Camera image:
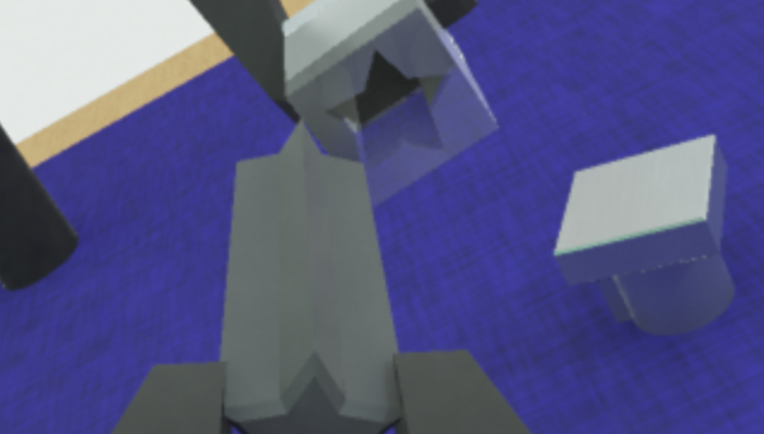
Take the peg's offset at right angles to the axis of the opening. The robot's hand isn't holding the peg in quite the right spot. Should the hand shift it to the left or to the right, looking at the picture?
It should shift it to the right.
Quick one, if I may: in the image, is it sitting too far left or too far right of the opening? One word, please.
left
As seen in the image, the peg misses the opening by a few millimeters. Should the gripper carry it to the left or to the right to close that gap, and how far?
To the right, 15 mm
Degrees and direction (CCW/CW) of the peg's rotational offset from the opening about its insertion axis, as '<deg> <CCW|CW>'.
18 CW
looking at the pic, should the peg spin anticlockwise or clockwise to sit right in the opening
anticlockwise
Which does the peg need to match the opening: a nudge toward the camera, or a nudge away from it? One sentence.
It needs a nudge toward the camera.
